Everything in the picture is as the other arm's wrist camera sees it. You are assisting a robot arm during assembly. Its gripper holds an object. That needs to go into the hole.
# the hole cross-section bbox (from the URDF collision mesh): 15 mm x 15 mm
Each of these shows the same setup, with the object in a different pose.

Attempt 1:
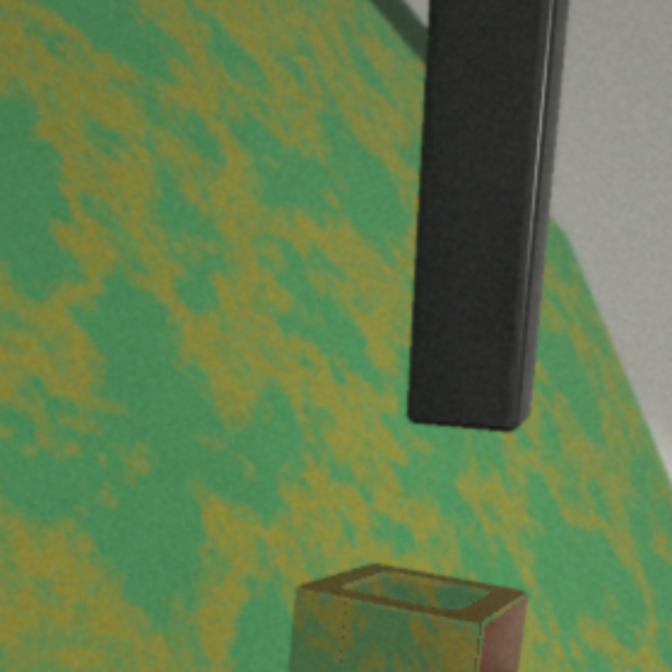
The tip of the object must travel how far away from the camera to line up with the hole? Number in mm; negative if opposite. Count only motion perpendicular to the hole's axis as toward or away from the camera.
-5.7
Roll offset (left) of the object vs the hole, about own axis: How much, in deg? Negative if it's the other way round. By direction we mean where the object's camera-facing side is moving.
-7
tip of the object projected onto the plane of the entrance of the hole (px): (450,584)

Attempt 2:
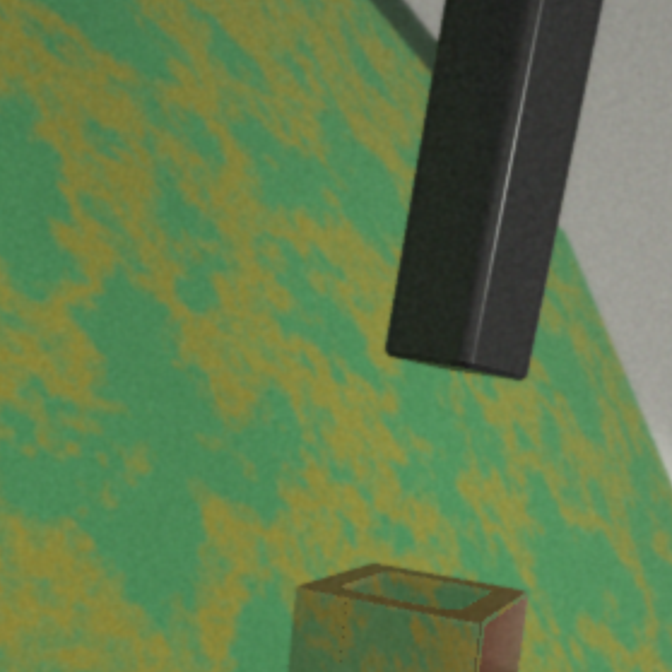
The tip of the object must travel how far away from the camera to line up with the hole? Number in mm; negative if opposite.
-4.1
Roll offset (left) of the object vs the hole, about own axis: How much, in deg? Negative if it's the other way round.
19
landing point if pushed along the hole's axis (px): (430,584)

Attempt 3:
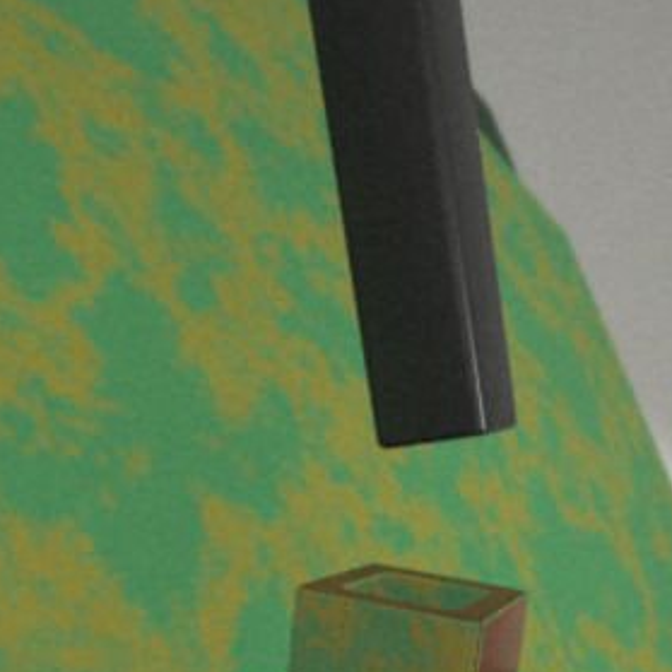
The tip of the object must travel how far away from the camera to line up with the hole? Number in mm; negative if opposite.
1.0
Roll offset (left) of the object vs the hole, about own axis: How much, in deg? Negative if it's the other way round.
2
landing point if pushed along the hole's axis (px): (431,592)

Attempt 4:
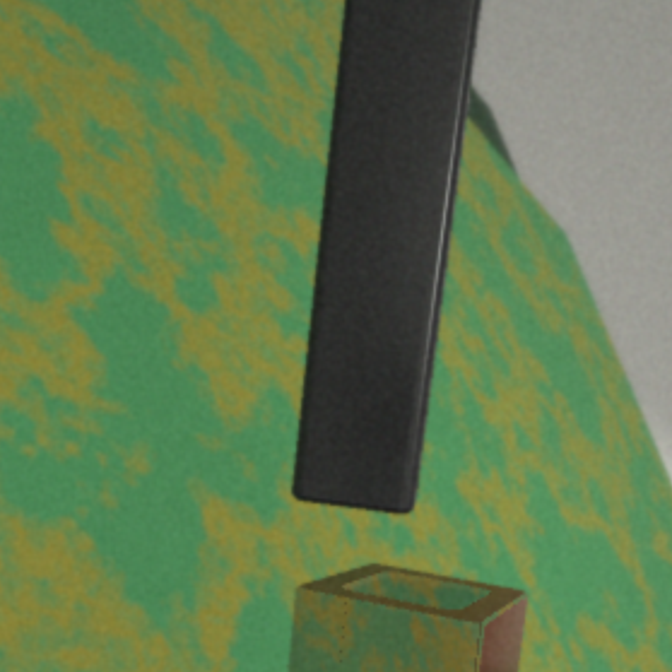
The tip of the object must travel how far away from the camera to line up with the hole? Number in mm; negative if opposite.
3.4
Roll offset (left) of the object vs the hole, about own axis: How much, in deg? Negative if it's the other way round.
-19
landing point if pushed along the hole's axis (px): (348,587)

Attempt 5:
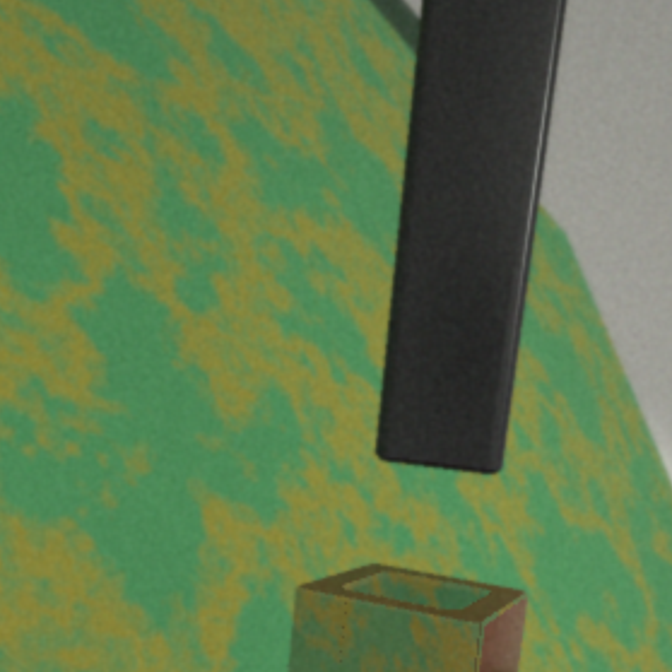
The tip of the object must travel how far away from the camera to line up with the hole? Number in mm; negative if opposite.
6.6
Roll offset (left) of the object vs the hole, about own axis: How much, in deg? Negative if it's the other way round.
-16
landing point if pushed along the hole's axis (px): (425,600)

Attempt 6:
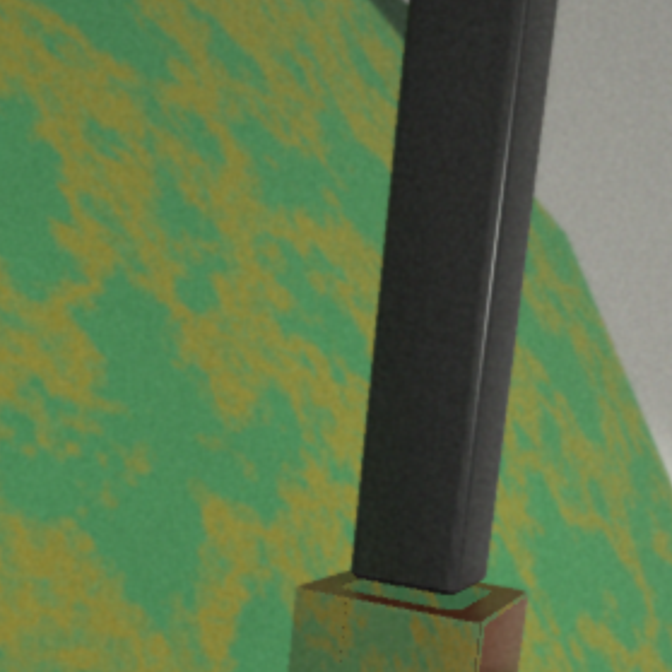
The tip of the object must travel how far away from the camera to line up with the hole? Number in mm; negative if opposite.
0.0
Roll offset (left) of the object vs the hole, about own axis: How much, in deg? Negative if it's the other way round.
0
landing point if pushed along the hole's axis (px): (418,588)

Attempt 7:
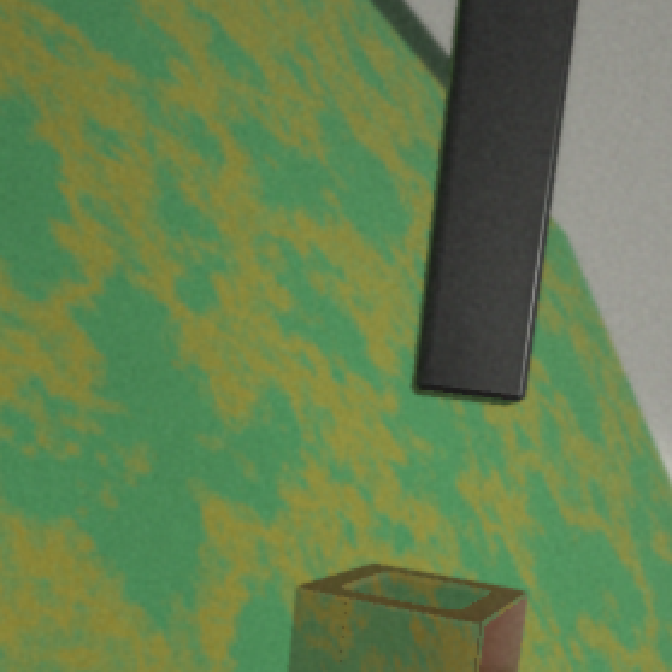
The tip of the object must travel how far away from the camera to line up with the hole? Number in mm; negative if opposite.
-8.9
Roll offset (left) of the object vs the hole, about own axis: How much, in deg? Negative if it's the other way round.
-24
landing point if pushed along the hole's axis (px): (443,579)
